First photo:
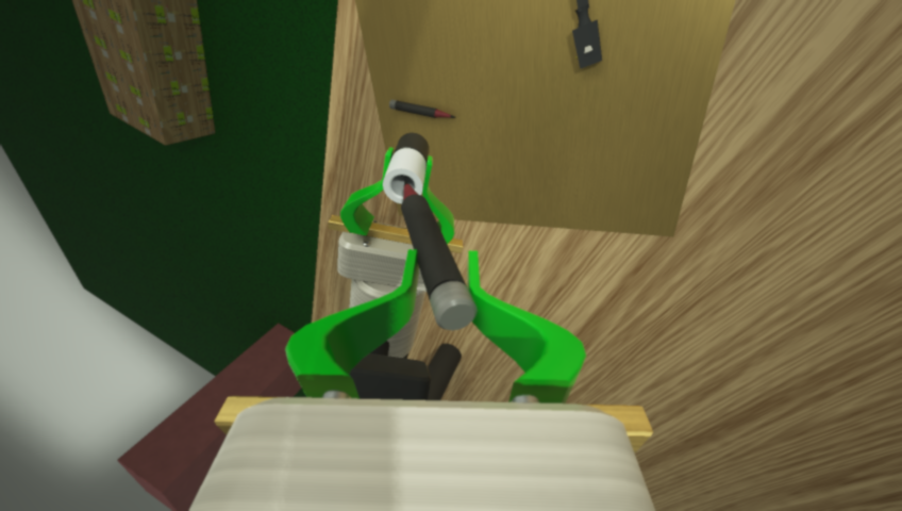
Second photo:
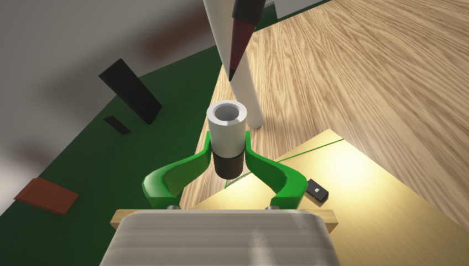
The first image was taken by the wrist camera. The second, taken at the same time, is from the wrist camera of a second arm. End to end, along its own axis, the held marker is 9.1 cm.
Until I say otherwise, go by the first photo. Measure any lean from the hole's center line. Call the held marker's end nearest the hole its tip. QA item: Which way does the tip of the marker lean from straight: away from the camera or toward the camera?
The tip leans 9° away from the camera.

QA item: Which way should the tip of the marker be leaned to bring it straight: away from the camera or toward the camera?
The tip should be leaned 9° toward the camera.

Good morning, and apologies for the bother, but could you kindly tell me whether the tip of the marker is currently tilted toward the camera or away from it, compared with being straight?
Away

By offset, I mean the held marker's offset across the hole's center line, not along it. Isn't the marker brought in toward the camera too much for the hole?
Yes

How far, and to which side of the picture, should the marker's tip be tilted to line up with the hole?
14° to the right

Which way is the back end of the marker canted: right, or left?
It's canted right.
